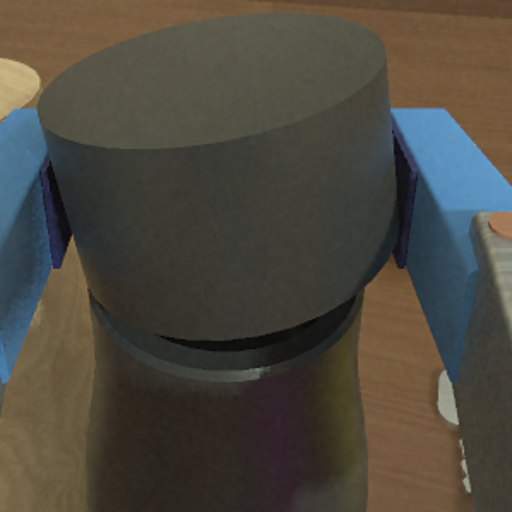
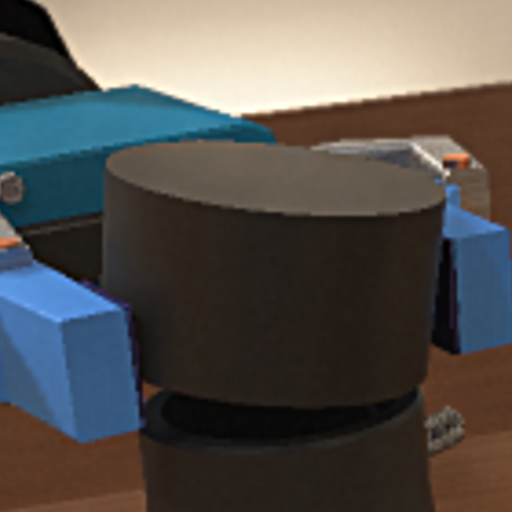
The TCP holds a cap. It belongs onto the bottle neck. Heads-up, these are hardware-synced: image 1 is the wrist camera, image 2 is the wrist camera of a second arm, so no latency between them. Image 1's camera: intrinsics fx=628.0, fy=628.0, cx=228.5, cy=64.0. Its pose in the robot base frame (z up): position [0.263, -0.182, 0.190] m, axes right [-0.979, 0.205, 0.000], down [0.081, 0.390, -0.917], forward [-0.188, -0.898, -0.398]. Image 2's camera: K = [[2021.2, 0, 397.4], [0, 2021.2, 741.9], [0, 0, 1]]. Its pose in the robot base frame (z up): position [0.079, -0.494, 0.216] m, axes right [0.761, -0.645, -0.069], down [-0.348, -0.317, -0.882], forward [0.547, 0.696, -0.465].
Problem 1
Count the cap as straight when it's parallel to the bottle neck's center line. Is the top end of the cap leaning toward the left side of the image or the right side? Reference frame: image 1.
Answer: Left side

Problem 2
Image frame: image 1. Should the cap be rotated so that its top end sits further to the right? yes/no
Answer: yes

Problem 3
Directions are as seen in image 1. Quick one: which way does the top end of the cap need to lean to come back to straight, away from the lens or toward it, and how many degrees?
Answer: Toward the lens, 3°

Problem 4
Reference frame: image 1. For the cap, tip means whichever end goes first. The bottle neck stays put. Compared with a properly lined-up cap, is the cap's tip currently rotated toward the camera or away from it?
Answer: The tip is rotated 3° toward the camera.

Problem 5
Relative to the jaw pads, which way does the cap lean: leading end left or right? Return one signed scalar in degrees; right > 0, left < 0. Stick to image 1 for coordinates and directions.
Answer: 9

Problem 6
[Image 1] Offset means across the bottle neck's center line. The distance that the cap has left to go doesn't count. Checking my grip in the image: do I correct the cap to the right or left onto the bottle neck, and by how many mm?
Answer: Left, 2 mm

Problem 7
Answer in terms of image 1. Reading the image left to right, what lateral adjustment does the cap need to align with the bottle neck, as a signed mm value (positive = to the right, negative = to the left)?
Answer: -2 mm

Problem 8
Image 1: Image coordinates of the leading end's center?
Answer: [238, 222]

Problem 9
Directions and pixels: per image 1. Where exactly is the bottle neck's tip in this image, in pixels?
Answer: [226, 260]

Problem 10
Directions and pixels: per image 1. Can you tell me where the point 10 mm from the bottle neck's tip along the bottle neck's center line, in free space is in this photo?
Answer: [226, 208]

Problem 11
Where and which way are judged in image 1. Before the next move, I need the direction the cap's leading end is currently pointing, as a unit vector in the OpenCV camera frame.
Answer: [0.16, 0.93, 0.34]

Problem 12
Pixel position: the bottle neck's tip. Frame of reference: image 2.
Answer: [279, 399]

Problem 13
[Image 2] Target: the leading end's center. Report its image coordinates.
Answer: [264, 358]

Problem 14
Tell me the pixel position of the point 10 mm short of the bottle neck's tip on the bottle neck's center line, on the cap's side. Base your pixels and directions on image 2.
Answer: [273, 333]

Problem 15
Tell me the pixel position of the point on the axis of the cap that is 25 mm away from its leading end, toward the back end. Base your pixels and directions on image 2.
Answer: [276, 184]

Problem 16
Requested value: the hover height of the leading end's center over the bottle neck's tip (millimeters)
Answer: 7 mm

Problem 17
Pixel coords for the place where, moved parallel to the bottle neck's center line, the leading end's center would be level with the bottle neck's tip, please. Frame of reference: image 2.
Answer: [269, 403]

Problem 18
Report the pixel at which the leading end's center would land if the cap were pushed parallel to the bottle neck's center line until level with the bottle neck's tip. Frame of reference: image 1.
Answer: [238, 258]

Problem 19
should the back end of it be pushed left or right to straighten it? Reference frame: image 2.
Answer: left

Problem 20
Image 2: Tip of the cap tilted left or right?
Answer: Left
